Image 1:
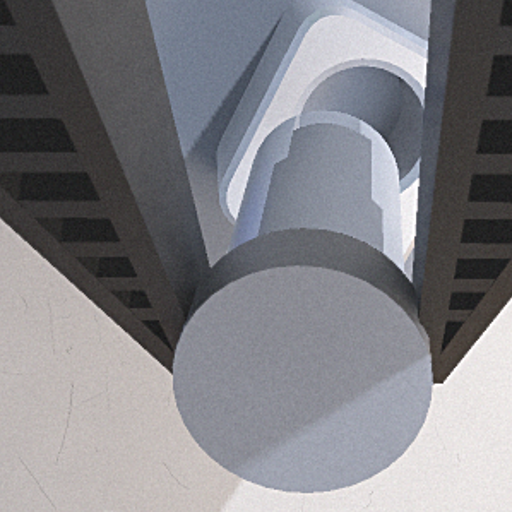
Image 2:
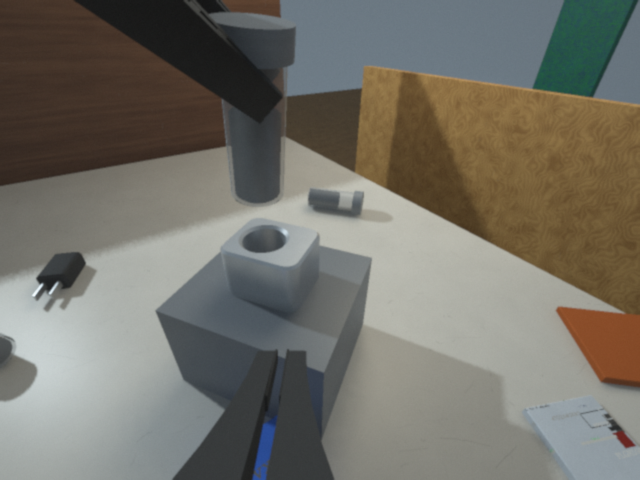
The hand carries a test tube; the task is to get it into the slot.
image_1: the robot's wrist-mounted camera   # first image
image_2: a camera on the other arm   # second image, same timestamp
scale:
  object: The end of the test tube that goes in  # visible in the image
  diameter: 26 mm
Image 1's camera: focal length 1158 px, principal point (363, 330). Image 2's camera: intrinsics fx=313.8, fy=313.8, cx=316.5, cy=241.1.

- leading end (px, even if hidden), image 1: (325, 181)
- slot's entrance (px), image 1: (363, 133)
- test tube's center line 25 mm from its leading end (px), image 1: (319, 235)
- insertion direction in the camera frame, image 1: [-0.13, -0.38, 0.91]
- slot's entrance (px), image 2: (264, 238)
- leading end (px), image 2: (257, 193)
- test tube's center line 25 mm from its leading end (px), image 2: (256, 147)
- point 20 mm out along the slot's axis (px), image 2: (261, 208)
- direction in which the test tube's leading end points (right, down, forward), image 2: [-0.10, 0.74, 0.67]
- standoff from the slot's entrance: 35 mm
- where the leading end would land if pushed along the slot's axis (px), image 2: (263, 249)
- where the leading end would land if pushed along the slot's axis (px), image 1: (307, 135)

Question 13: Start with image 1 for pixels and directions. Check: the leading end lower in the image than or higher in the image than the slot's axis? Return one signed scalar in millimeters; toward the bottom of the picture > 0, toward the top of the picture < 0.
0

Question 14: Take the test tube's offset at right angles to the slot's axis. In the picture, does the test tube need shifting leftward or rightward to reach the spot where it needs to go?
It needs shifting rightward.

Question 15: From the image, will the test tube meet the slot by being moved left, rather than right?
No

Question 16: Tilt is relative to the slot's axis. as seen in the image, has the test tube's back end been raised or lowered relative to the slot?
it's been lowered.

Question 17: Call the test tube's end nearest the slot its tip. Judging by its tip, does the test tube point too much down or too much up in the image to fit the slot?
up

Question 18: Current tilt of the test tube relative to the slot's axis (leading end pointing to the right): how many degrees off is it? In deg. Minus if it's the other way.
8

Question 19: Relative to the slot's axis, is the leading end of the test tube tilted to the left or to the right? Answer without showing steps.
right
